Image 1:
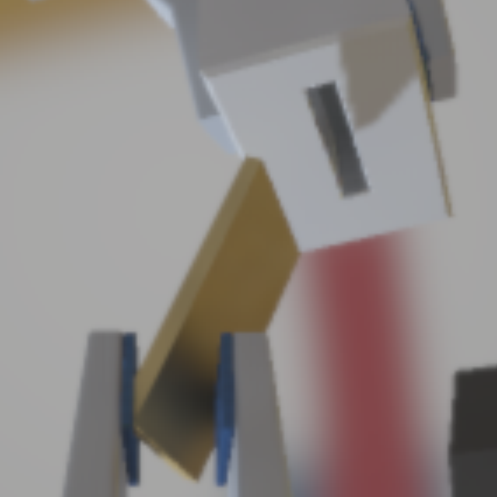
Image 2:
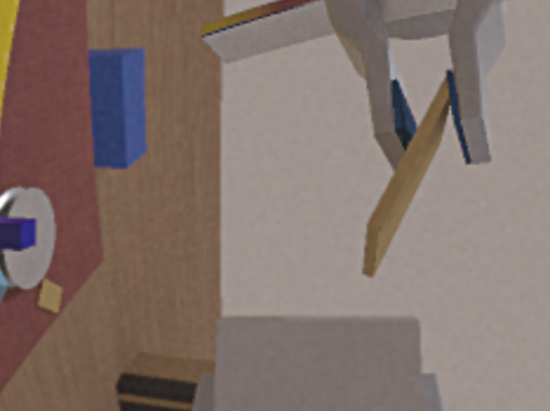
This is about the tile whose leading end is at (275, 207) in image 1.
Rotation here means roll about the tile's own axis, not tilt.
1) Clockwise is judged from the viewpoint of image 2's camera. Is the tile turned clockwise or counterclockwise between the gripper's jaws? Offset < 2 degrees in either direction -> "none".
Clockwise
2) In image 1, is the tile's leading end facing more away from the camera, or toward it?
Away
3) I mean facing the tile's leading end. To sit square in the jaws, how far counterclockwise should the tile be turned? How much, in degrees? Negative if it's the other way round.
21
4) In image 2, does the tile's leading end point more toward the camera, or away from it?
Toward
